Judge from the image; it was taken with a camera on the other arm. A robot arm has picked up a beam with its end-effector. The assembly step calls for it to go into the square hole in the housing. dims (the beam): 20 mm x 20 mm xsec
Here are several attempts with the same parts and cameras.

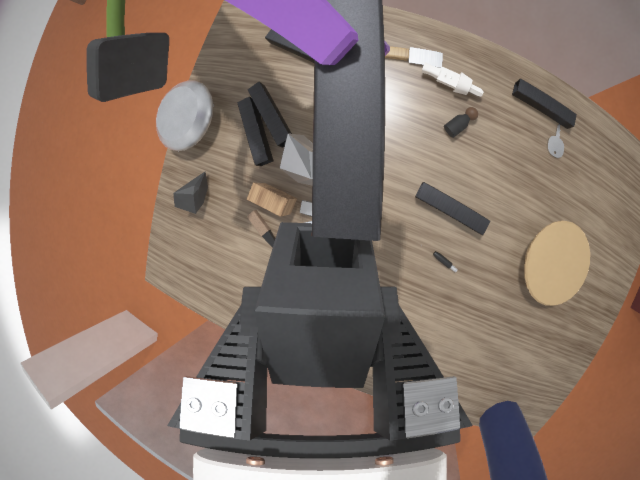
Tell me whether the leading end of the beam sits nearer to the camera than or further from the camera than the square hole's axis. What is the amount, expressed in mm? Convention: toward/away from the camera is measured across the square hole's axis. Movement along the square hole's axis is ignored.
Nearer, 1.7 mm
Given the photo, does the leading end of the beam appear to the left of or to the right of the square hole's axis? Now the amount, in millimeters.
Right, 6.7 mm
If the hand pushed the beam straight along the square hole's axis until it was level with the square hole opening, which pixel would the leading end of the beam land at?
(347, 249)
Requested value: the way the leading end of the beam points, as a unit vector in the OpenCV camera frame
[-0.02, 0.97, 0.25]

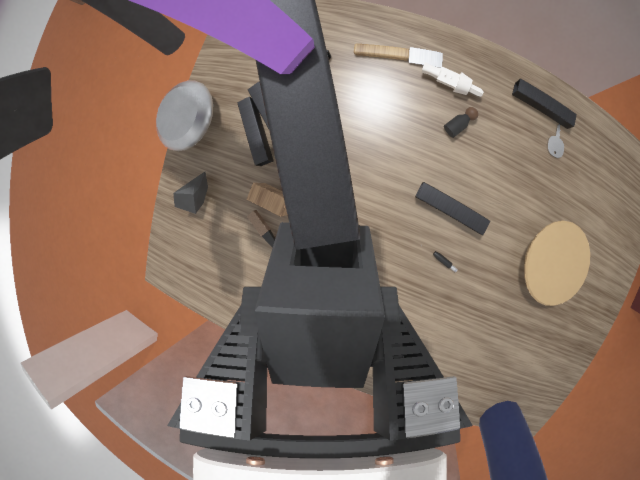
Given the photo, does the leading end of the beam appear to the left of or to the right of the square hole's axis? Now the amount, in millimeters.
Right, 0.2 mm
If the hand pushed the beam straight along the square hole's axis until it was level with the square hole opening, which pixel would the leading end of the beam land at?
(327, 245)
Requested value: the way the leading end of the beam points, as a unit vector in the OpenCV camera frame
[0.19, 0.93, 0.32]

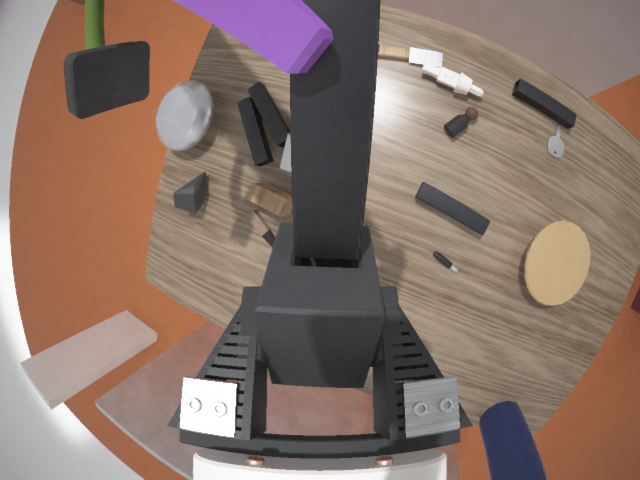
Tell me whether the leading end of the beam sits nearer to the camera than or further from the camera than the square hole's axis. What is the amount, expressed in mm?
Nearer, 0.3 mm
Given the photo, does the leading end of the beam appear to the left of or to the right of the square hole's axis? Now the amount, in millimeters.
0.0 mm
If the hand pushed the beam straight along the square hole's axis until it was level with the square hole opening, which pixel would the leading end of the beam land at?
(327, 246)
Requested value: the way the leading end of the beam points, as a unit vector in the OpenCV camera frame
[-0.02, 0.82, 0.57]

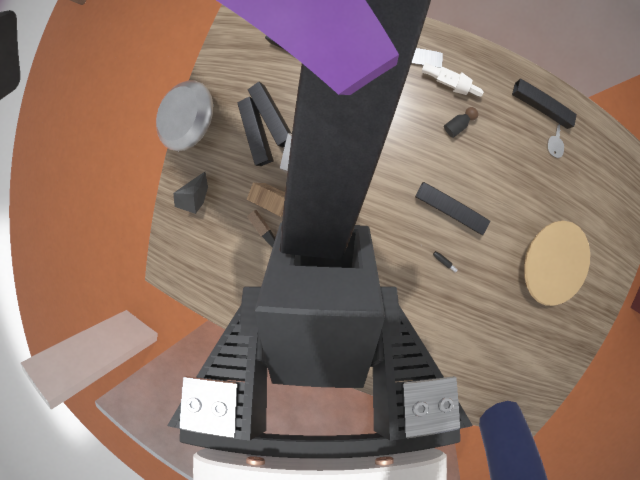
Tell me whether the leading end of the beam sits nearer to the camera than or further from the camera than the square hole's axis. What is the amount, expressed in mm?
Further, 0.7 mm
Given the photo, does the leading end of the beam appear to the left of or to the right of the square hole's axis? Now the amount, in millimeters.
Left, 4.9 mm
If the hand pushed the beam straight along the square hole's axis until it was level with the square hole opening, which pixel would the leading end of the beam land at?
(312, 244)
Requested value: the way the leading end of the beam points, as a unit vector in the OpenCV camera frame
[-0.16, 0.64, 0.75]

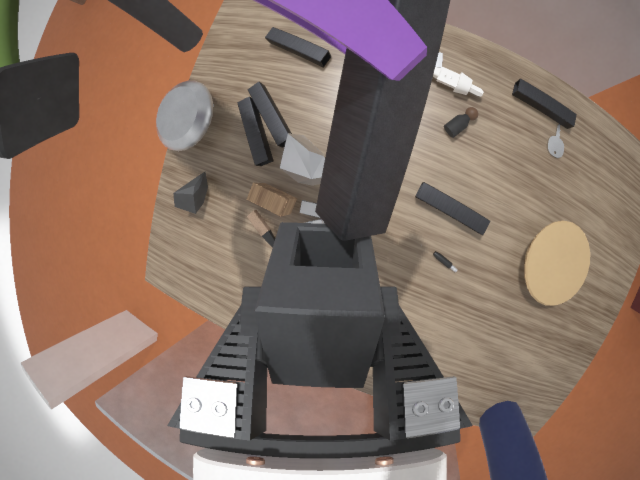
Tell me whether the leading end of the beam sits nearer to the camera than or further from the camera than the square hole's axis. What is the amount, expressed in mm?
Further, 11.7 mm
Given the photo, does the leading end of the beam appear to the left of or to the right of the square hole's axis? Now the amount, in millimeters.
Right, 7.5 mm
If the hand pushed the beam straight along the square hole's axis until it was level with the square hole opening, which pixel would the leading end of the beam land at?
(349, 228)
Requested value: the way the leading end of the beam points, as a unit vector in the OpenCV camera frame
[-0.17, 0.81, 0.56]
